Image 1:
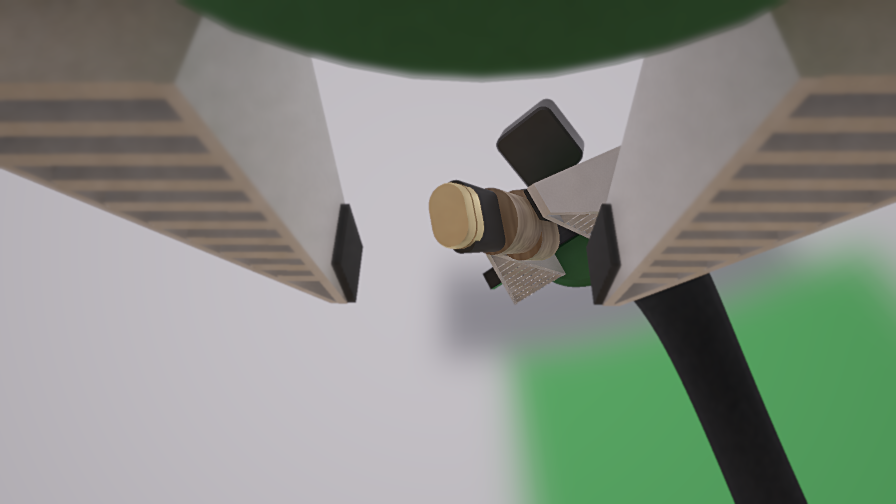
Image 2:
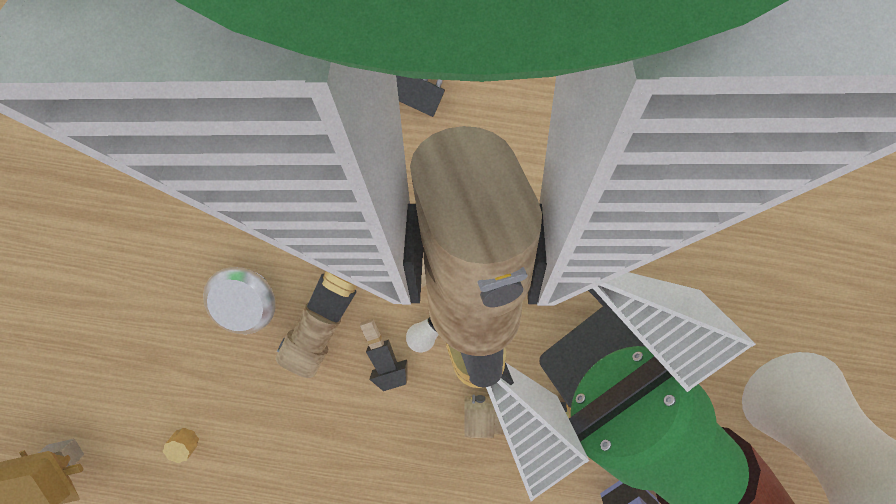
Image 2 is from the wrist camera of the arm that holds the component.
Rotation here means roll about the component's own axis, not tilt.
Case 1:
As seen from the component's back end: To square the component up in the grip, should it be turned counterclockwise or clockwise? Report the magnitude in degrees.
Clockwise, 19 degrees
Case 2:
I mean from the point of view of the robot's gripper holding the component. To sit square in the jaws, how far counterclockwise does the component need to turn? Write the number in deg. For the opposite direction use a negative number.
-19
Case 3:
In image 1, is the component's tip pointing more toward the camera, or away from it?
Toward
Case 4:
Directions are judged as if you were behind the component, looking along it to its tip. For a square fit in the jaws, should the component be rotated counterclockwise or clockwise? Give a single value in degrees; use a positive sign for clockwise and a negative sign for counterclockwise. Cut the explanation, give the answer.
19
